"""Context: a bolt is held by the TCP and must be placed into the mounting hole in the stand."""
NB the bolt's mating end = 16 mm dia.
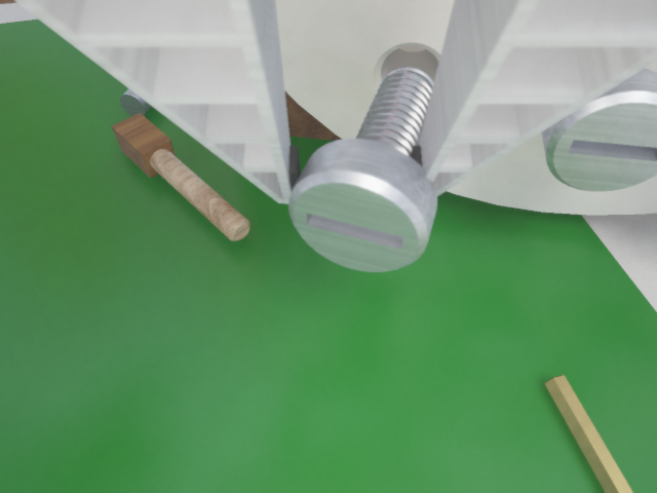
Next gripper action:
Tilt the bolt's rear end 9.9 deg to the right, pivoting on its tip. Then slide it straight in.
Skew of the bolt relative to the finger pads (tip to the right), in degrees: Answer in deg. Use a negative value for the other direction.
18.6
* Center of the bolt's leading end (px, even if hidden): (408, 92)
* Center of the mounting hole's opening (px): (409, 77)
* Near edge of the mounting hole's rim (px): (412, 49)
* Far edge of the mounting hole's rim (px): (407, 103)
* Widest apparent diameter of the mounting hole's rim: 60 px
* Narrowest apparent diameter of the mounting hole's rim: 53 px
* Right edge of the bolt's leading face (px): (435, 96)
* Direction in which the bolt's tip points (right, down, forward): [0.32, -0.75, 0.58]
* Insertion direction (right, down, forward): [0.15, -0.77, 0.61]
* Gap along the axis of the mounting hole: 7.1 mm
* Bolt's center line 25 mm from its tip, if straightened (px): (403, 154)
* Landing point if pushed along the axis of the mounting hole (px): (410, 77)
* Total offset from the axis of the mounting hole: 0.2 mm
